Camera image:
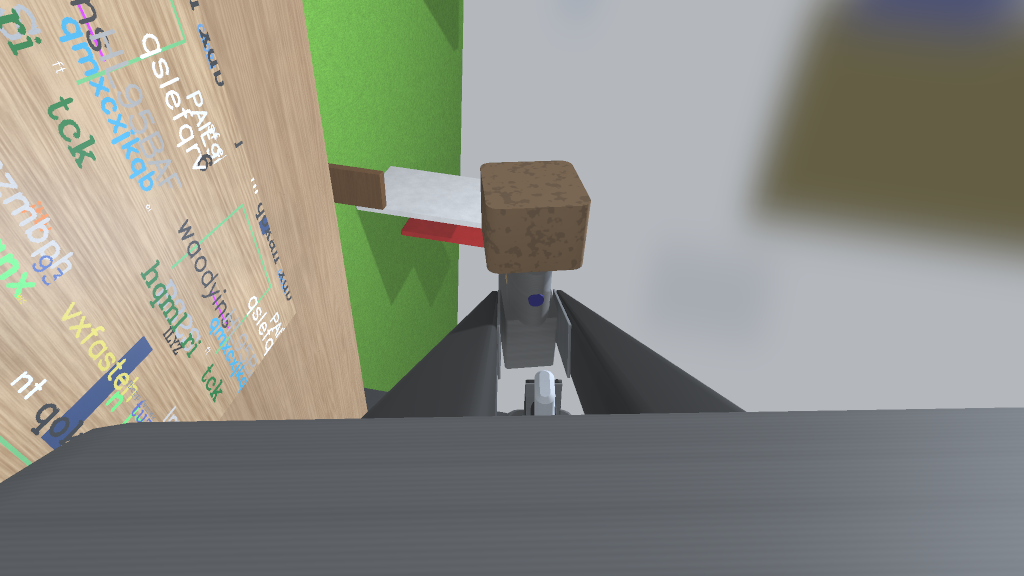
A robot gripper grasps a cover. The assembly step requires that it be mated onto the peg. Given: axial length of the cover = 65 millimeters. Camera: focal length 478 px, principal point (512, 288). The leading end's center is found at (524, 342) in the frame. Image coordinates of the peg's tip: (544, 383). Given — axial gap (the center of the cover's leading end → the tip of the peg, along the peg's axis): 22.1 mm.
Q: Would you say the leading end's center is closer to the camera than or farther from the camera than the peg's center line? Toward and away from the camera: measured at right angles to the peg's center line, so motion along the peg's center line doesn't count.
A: Farther
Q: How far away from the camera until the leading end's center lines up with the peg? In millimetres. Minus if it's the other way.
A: -3.1
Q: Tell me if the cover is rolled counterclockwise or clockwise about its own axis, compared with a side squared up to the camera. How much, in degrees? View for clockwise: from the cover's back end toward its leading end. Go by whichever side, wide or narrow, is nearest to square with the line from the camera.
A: Counterclockwise, 10°
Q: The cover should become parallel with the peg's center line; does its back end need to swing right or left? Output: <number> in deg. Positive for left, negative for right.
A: 3
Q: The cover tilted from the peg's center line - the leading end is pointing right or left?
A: Left
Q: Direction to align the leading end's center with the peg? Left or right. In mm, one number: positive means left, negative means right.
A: -7.8
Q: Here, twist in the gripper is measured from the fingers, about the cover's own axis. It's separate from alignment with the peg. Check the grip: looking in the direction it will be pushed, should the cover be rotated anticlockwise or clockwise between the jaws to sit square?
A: It should be rotated clockwise between the jaws.
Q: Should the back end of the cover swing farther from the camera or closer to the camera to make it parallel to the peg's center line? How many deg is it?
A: Closer, 5°
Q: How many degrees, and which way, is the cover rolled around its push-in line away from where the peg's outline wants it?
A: 8° counterclockwise.
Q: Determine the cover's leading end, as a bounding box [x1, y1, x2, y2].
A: [498, 317, 554, 369]
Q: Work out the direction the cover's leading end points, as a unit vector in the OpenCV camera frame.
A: [-0.02, 0.79, 0.61]
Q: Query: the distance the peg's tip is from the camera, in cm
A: 19.7 cm
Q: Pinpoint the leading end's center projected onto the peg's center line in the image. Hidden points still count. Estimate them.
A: (545, 348)
